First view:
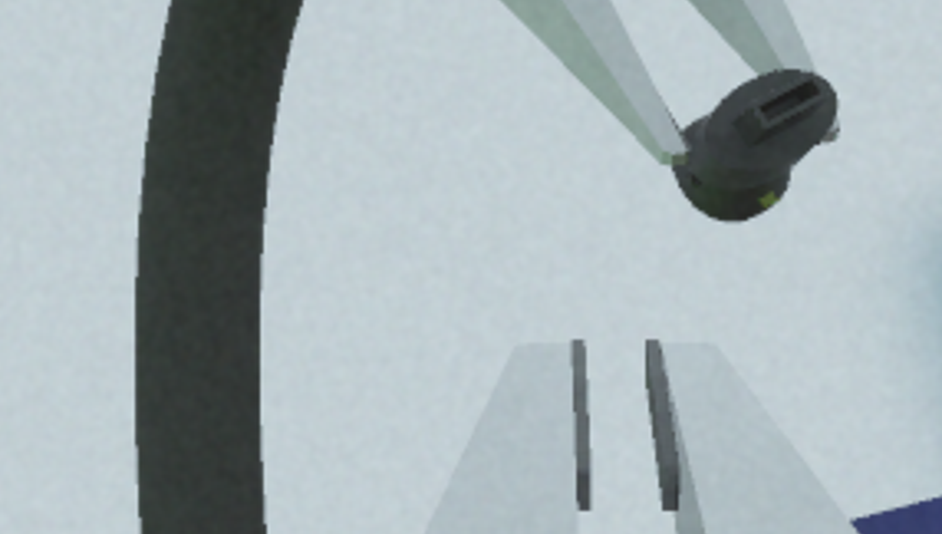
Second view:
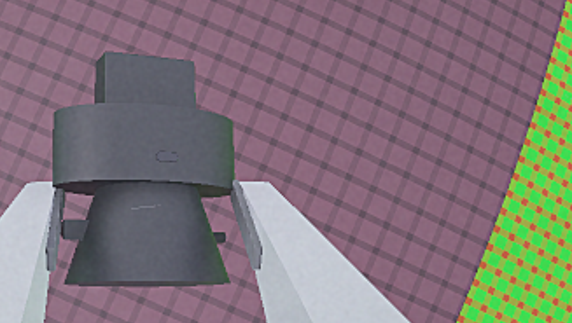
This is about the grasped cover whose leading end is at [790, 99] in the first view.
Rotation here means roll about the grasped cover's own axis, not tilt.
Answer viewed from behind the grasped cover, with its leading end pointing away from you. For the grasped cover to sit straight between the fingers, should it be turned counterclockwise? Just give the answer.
Yes
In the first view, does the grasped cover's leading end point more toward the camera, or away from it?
Toward
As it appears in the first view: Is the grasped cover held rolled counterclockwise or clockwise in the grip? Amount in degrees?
Counterclockwise, 18.4°
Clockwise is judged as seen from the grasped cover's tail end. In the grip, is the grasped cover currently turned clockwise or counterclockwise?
Clockwise
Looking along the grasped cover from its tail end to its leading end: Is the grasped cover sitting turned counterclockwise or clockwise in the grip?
Clockwise
